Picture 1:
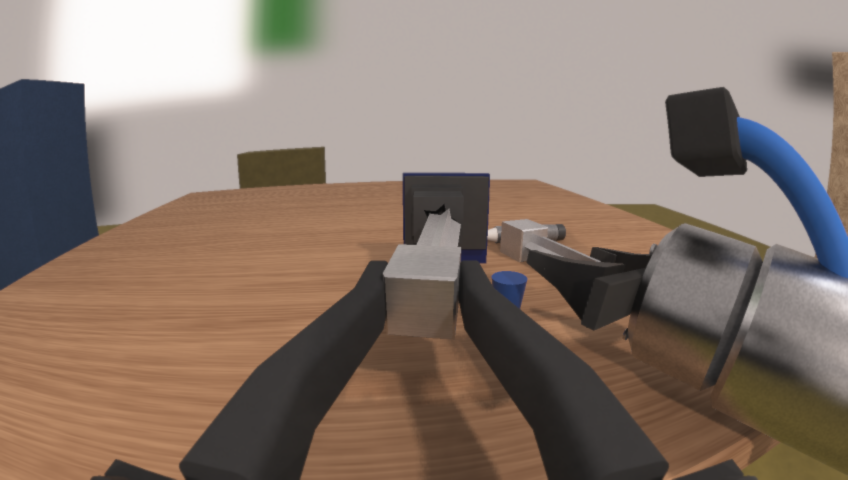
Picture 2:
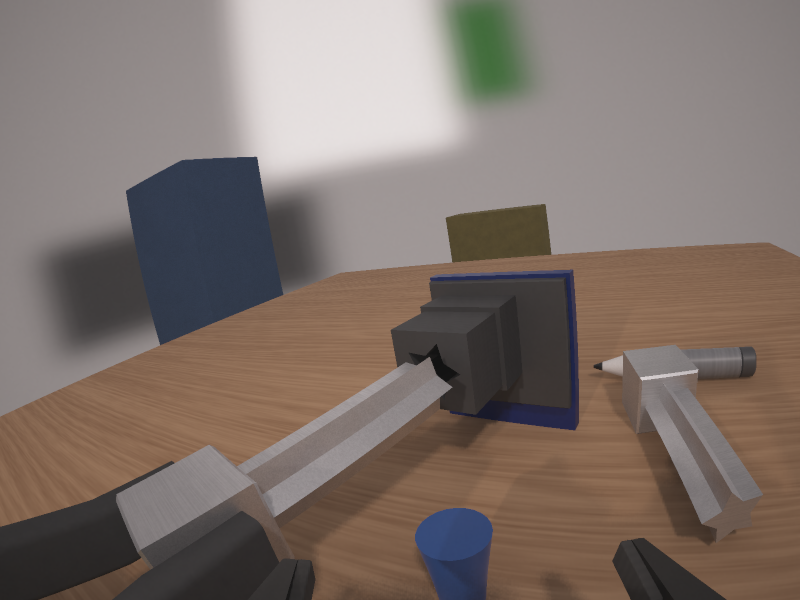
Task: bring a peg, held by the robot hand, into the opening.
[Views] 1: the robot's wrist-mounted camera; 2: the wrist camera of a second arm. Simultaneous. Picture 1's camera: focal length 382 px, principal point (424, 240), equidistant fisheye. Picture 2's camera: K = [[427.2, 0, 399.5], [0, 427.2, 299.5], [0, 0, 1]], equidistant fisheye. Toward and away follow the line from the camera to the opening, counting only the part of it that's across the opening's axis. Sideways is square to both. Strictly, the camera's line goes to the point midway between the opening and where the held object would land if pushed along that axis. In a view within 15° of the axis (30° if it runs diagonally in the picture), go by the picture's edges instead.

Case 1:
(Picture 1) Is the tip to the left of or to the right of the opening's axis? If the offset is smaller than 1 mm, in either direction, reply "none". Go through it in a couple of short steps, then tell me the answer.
Tip at (443, 223), opening at (438, 220)
Gap along the axis ≈ 7.9 mm
Pushed straight in, it lands at (442, 220)
Its miss has a component of 4.5 px to the right
Scale that way ≈ 1.52 px/mm
Offset = 4.5 / 1.52 = 3.0 mm
Answer: right
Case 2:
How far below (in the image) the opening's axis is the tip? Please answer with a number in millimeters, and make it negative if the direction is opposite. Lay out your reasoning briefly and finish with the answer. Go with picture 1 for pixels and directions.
Tip at (443, 223), opening at (438, 220)
Gap along the axis ≈ 7.9 mm
Pushed straight in, it lands at (442, 220)
Its miss has a component of 0.3 px toward the bottom of the picture
Scale that way ≈ 1.48 px/mm
Offset = 0.3 / 1.48 = 0.2 mm
Answer: 0.2
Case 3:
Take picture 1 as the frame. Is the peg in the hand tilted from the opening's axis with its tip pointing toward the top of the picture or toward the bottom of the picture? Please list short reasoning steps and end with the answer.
Tip at (443, 223)
50 mm back along its center line: (435, 253)
If it were straight, that would be at (448, 248)
The difference has a component of 6.3 px toward the bottom of the picture
At about 1.85 px/mm, that's 6.3 / 1.85 = 3.4 mm
Its tail end leans asin(3.4 / 50) = 4° that way, so its tip points toward the top of the picture
Answer: up
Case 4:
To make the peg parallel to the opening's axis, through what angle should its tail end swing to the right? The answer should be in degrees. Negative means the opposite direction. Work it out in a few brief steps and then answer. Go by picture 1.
Tip at (443, 223)
50 mm back along its center line: (435, 253)
If it were straight, that would be at (448, 248)
The difference has a component of 13.1 px to the left
At about 1.95 px/mm, that's 13.1 / 1.95 = 6.7 mm
Its tail end leans asin(6.7 / 50) = 8° that way, so its tip points to the right
Answer: 8
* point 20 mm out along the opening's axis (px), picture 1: (439, 228)
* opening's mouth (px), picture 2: (432, 371)
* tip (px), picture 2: (427, 381)
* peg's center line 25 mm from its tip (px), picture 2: (378, 417)
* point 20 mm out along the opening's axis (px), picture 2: (401, 395)
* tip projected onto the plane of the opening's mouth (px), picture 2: (439, 372)
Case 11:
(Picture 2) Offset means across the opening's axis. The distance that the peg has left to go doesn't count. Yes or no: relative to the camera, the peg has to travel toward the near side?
No
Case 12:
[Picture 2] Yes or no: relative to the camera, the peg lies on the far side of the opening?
No
